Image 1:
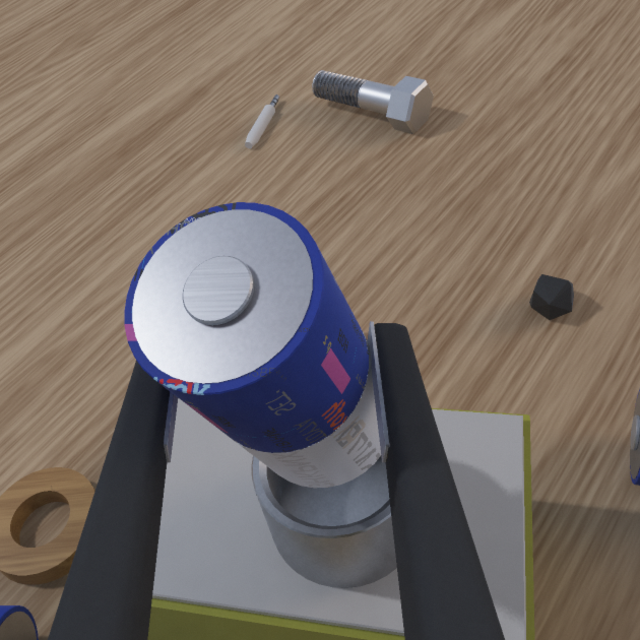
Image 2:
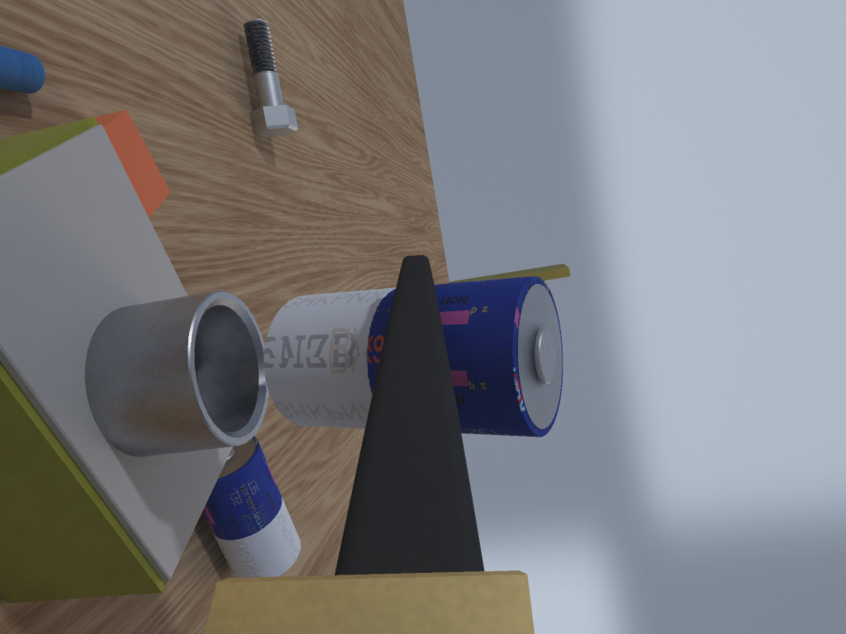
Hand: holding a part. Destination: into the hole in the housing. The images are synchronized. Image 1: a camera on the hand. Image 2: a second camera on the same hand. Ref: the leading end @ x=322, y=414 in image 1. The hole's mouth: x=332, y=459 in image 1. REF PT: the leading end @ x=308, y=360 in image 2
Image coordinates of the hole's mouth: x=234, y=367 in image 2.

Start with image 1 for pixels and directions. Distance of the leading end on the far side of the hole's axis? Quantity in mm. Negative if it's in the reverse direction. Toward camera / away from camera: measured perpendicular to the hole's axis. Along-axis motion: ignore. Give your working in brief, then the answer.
Image 1: leading end at x=322, y=414, hole at x=332, y=459
Image 2: leading end at x=308, y=360, hole at x=234, y=367
Let g be the gap along the axis, d the offset away from image 1's camera, and s the offset to the right in image 1
s ≈ 0.0 mm
In image 1 it looks 10.1 mm out along the axis: 0.54 g + 0.84 d = 10.1
In image 2 it looks 18.0 mm out along the axis: 0.88 g + 0.28 d + 0.38 s = 18.0
Solving: g = 20.9 mm, d = -1.4 mm
Answer: -1.4

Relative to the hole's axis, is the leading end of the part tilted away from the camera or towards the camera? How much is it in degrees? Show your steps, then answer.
Leading end at x=322, y=414
50 mm back along its center line: x=244, y=321
If it were straight, that would be at x=286, y=248
The difference has a component of 51.4 px towards the camera
At about 4.03 px/mm, that's 51.4 / 4.03 = 12.8 mm
Its back end leans asin(12.8 / 50) = 15° that way, so its leading end points away from the camera
Answer: away, 15°
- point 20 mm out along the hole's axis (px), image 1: x=322, y=411
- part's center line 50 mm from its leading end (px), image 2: x=492, y=356
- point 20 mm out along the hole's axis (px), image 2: x=306, y=356
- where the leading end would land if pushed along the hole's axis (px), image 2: x=233, y=370
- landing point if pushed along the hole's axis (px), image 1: x=333, y=463
